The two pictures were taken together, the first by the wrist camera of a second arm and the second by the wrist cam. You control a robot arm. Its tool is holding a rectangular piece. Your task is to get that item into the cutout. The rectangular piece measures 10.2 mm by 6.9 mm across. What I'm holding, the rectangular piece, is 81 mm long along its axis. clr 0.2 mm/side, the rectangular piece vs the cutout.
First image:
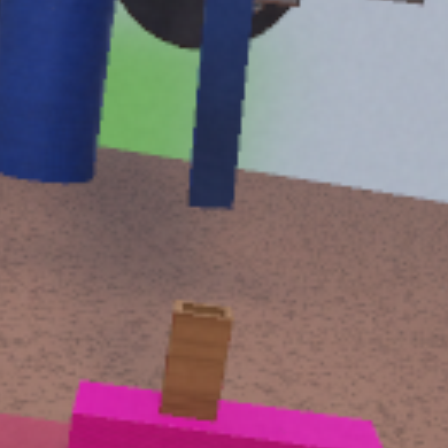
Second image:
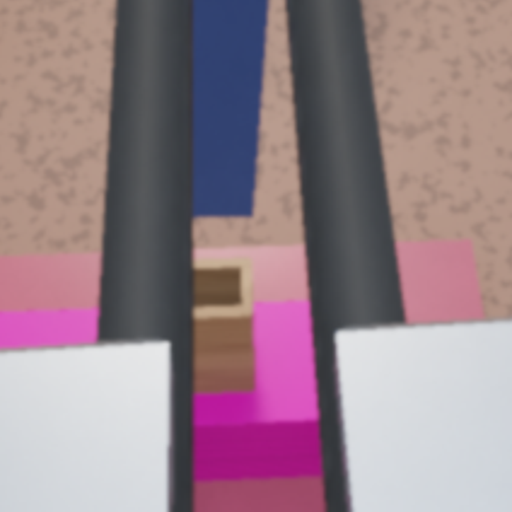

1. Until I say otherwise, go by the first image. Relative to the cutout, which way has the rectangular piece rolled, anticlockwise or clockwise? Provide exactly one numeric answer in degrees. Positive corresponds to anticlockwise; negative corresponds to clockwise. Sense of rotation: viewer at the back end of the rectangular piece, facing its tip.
+1

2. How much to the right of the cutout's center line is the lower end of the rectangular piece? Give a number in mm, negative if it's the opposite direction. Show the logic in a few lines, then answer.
Tip at [210, 204], cutout at [203, 309]
Gap along the axis ≈ 25.3 mm
Pushed straight in, it lands at [193, 308]
Its miss has a component of 10.6 px to the left
Scale that way ≈ 4.15 px/mm
Offset = 10.6 / 4.15 = 2.6 mm
So: -2.6

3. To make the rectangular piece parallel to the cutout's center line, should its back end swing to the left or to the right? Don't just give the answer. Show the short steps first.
Tip at [210, 204]
30 mm back along its center line: [222, 71]
If it were straight, that would be at [231, 71]
The difference has a component of 8.7 px to the left
At about 4.5 px/mm, that's 8.7 / 4.5 = 1.9 mm
Its back end leans asin(1.9 / 30) = 4° that way, so its tip points to the right
So: right

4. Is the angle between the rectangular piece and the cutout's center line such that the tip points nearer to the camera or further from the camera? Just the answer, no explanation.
further

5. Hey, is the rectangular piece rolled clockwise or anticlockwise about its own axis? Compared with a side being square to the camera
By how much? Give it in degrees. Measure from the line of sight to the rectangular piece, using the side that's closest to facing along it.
Unclear from this view: somewhere between 28° clockwise and 9° anticlockwise. I'd look again from closer, or from another side.

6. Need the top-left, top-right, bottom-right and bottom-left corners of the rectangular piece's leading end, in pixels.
[187, 199], [230, 201], [232, 209], [188, 206]

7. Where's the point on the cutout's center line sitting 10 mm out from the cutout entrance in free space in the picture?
[210, 269]

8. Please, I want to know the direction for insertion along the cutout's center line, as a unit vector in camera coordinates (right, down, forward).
[-0.12, 0.92, 0.37]

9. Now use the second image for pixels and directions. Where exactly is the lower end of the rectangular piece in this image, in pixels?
[220, 199]

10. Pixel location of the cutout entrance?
[210, 287]

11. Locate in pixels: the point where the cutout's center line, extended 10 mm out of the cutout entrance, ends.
[208, 254]

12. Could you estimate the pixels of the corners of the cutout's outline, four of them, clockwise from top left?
[180, 268], [241, 266], [242, 305], [178, 308]

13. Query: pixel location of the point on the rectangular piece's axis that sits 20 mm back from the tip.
[224, 111]

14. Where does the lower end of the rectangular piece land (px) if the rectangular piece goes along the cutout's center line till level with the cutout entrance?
[225, 286]
